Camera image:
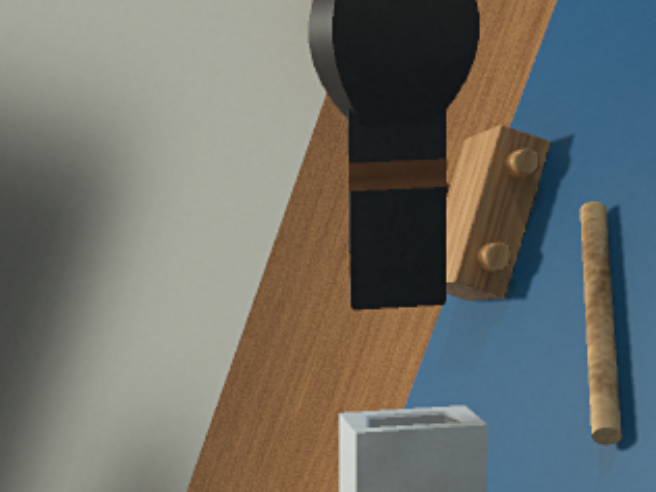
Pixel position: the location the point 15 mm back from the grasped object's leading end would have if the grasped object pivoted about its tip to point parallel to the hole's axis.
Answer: (394, 127)

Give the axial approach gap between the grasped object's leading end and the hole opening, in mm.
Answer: 12

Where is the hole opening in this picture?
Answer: (412, 418)

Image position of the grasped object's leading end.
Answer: (393, 304)

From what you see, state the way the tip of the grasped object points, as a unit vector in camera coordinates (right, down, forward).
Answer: [0.03, 0.99, 0.16]

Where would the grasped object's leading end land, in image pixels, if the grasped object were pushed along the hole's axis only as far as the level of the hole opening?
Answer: (392, 437)

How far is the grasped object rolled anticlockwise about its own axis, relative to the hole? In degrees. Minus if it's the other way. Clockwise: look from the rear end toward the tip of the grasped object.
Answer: 2

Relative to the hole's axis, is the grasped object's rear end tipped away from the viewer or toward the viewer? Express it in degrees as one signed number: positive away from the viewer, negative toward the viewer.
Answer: 2

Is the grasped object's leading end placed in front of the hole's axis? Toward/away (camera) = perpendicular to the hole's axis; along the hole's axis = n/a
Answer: yes

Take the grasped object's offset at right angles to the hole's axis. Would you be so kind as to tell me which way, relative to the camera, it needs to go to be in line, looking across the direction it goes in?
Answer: Away from the camera

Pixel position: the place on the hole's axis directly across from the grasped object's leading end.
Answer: (412, 291)

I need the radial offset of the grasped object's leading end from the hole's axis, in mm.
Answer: 6
